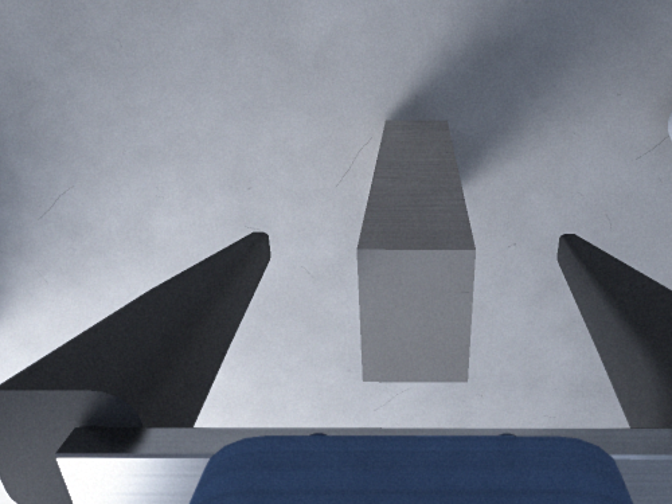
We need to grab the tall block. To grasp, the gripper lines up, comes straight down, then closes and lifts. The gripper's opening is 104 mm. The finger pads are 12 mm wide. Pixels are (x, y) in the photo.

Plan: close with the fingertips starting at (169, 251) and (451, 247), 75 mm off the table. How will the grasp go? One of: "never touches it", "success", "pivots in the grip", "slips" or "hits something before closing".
hits something before closing
